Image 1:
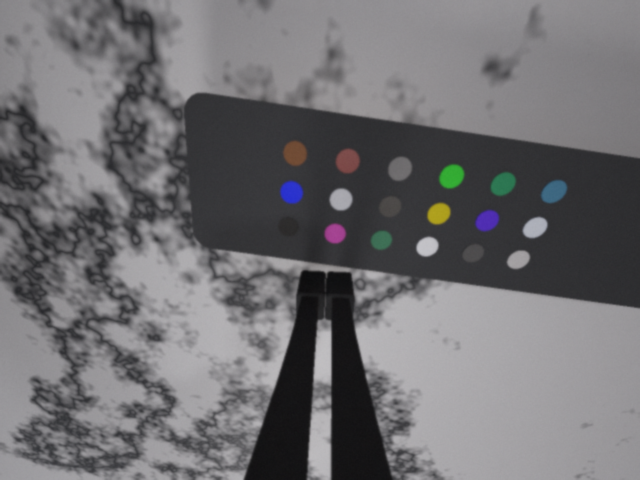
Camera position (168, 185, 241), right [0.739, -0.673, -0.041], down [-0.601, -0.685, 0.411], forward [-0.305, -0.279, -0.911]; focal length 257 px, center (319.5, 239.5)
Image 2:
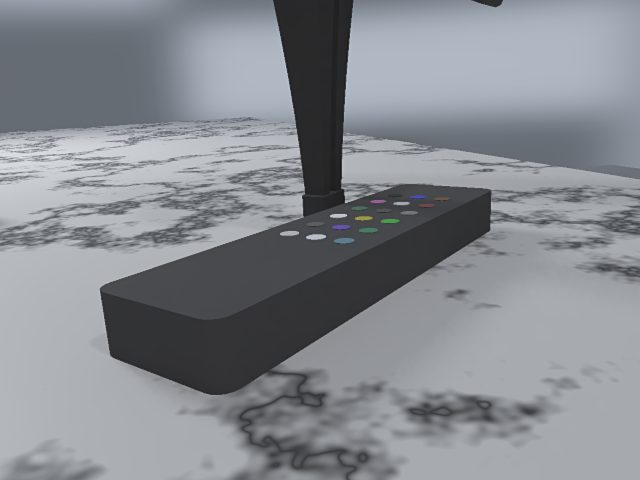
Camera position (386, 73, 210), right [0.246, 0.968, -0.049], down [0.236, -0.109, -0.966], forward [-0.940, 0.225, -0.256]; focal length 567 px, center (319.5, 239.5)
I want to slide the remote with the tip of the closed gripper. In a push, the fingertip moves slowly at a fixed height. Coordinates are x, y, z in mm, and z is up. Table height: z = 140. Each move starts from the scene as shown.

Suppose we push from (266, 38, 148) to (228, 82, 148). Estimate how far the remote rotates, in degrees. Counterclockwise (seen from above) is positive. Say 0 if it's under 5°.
0

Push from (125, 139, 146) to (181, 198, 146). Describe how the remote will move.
It slides, and turns clockwise by about 35° (seen from above).

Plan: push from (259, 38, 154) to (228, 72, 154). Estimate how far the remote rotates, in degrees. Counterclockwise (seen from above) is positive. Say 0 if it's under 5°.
0

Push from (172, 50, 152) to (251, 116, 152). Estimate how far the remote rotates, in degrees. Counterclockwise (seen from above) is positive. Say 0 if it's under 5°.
37

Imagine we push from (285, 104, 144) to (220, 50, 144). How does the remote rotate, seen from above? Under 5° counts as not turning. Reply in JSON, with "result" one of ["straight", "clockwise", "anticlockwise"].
{"result": "clockwise"}

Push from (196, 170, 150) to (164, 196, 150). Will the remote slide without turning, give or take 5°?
Yes
